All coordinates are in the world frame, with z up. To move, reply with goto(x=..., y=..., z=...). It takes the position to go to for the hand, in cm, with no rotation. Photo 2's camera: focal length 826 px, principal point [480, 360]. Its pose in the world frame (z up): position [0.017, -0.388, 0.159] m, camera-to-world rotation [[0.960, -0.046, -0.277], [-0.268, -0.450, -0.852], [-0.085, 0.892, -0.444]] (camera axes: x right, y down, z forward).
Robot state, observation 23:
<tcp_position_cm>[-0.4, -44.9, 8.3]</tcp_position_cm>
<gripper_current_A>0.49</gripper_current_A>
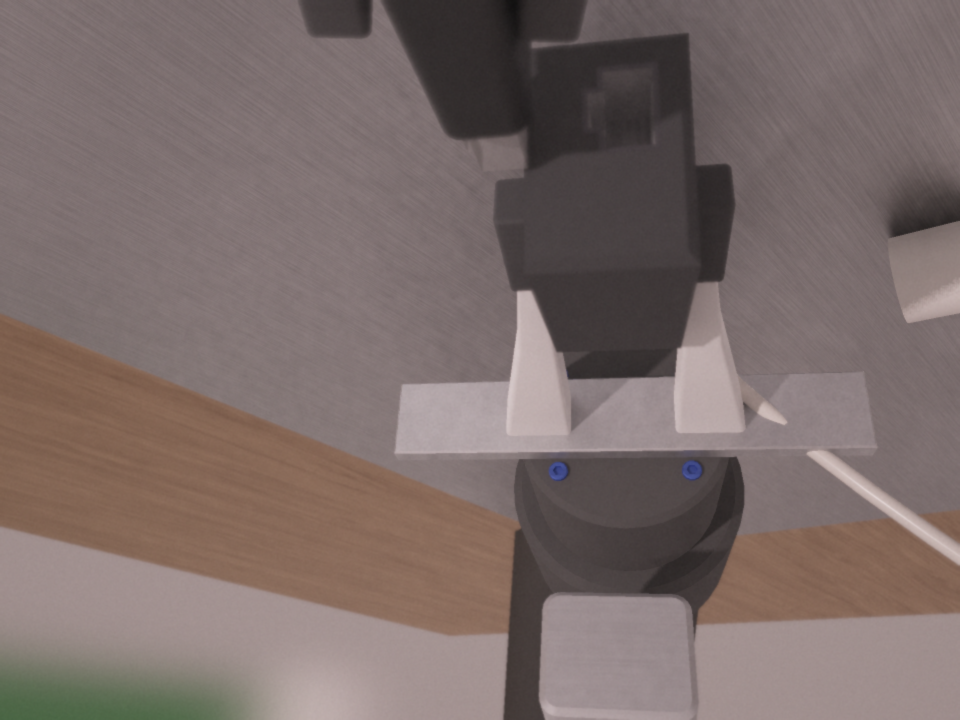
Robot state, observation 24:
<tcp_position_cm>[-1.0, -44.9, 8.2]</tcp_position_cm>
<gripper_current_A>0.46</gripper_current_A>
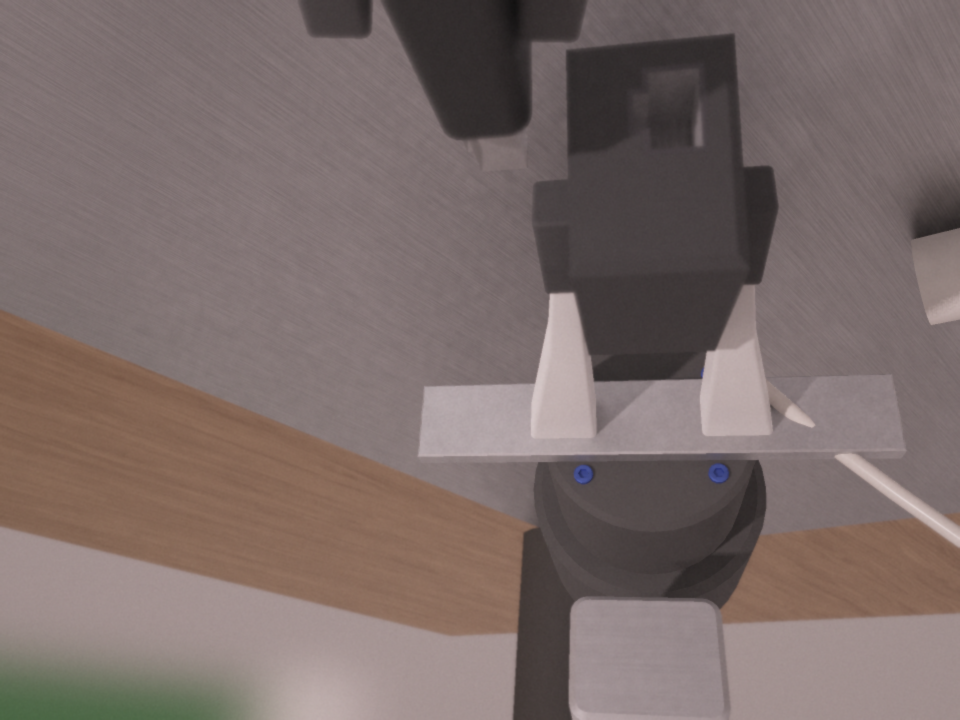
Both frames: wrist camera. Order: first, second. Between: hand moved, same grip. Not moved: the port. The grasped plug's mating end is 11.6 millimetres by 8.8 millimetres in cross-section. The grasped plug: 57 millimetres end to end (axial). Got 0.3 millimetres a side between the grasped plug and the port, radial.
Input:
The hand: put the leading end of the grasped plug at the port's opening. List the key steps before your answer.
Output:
Now at [-1.0, -44.9, 8.2]
Move by [2.4, -0.3, -0.4]
x: -1.0 + 2.4 = 1.4
y: -44.9 - 0.3 = -45.2
z: 8.2 - 0.4 = 7.8
Answer: goto(x=1.4, y=-45.2, z=7.8)

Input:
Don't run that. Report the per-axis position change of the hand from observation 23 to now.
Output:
[-0.6, 0.0, -0.1]

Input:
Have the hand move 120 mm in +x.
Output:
goto(x=11.0, y=-44.9, z=8.2)
